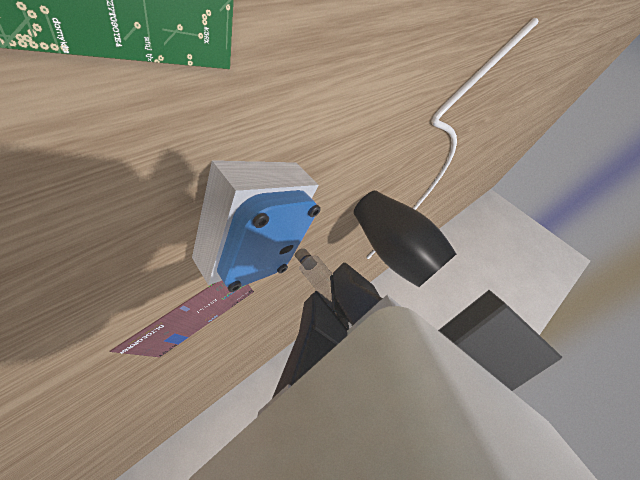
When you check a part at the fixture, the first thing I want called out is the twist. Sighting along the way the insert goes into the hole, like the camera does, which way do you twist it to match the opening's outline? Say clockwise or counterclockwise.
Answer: counterclockwise
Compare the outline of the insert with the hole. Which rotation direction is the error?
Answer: Clockwise
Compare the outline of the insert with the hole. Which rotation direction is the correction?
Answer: Counterclockwise
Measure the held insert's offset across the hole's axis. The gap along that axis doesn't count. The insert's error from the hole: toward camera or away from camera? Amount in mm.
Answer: Away from camera, 5.3 mm.
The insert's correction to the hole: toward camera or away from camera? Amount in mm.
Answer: Toward camera, 5.3 mm.
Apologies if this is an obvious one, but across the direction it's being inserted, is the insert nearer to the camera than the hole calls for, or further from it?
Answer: further
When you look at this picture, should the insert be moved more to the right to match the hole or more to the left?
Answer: left
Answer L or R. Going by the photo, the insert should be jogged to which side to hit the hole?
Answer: L
